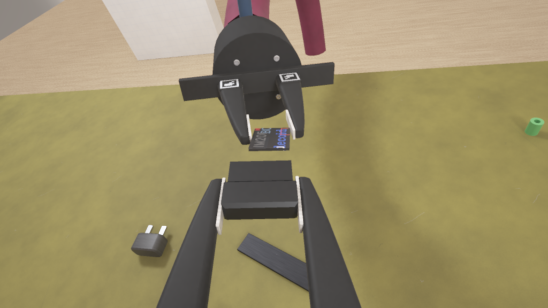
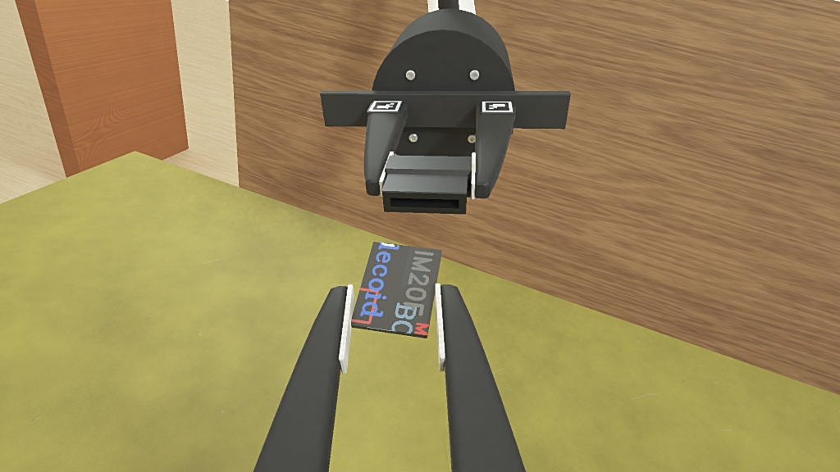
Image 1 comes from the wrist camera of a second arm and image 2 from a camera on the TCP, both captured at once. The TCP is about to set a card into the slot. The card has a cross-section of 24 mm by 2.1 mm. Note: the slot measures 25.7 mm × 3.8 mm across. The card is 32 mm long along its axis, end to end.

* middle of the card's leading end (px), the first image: (268, 149)
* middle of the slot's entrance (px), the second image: (424, 203)
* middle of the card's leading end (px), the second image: (407, 247)
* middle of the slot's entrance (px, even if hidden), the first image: (261, 166)
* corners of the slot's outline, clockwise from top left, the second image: (389, 197), (458, 199), (458, 208), (390, 206)
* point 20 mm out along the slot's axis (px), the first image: (261, 141)
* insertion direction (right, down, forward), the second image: [0.11, -0.58, 0.81]
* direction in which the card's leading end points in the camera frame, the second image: [0.17, -0.79, 0.59]
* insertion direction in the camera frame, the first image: [0.02, 0.69, -0.72]
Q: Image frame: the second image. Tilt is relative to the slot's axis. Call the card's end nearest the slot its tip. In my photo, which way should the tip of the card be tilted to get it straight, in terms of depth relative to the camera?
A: Away from the camera
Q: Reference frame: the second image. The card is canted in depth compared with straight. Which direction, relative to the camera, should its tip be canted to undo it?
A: Away from the camera
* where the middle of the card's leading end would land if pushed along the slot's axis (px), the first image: (269, 174)
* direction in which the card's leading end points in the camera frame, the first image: [-0.06, 0.44, -0.89]
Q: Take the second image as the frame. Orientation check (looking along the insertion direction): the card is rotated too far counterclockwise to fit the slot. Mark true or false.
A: False
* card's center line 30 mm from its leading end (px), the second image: (389, 325)
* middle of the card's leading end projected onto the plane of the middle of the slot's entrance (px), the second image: (414, 216)
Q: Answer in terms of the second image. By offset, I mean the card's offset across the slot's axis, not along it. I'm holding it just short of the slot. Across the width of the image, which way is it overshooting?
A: To the left.
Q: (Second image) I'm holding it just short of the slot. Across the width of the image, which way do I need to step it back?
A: To the right.
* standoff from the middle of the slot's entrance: 19 mm
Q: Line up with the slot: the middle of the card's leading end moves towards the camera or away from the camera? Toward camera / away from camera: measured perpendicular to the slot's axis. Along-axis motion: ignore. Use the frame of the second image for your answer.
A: towards
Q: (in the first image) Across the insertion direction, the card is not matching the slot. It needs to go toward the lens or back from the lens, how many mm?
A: Toward the lens, 6 mm.
